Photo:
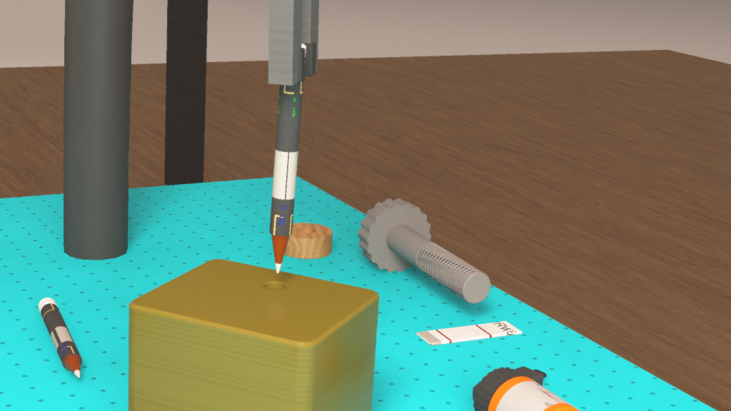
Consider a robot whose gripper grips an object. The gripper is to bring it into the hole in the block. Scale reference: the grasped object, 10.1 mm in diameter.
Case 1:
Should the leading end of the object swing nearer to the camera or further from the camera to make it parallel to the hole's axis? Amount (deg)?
further, 1°
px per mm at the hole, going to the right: 2.2
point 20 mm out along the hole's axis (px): (276, 243)
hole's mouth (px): (274, 285)
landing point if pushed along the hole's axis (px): (277, 288)
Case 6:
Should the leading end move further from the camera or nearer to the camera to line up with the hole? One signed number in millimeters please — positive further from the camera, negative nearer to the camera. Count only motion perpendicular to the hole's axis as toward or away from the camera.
3.5
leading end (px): (277, 272)
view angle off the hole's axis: 70°
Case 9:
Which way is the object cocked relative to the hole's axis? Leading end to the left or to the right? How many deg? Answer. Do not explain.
left, 2°
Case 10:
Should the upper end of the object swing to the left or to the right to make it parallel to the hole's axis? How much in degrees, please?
left, 2°
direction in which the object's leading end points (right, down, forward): [-0.09, 0.96, 0.26]
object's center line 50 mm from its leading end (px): (285, 165)
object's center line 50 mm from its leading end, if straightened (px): (282, 165)
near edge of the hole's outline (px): (274, 289)
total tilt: 2°
